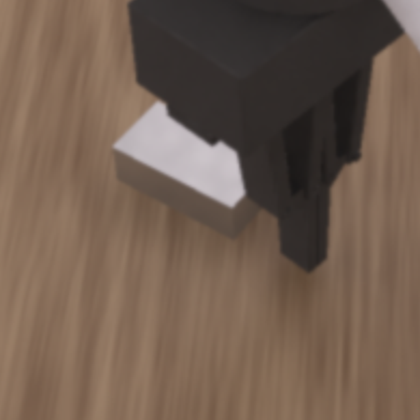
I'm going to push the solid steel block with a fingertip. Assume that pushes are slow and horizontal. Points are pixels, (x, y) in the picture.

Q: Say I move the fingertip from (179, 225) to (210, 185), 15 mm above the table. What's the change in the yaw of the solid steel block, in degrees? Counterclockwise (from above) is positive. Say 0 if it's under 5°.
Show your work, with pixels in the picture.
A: In the picture, it goes mostly up.
The center of mass is at (195, 169). Projected to the push's height, it's at (194, 162).
The push's line passes right of the center of mass.
Pushing up, right of the center of mass, turns it counterclockwise.
Answer: 17
